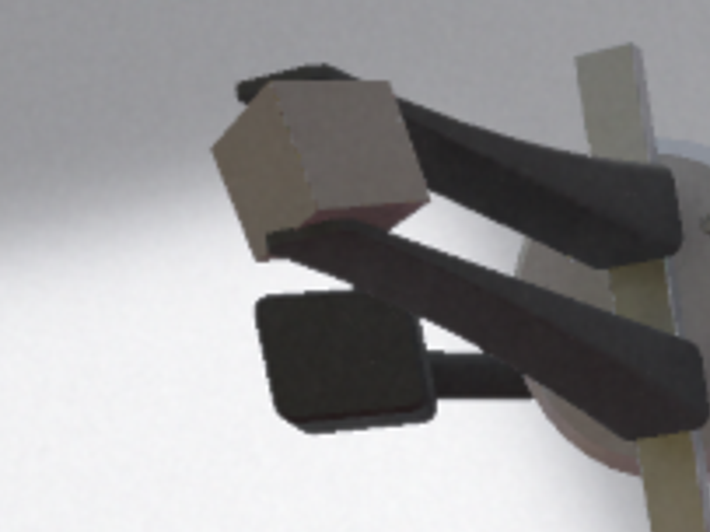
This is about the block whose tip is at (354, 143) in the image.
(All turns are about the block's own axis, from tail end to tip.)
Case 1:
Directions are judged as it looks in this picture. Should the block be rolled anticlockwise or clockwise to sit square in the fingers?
clockwise

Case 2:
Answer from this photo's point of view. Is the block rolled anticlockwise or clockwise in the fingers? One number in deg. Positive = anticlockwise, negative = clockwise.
11

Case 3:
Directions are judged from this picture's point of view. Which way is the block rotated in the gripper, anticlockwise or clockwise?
anticlockwise

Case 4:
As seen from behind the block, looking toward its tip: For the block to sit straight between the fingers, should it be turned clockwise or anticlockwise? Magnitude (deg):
anticlockwise, 11°
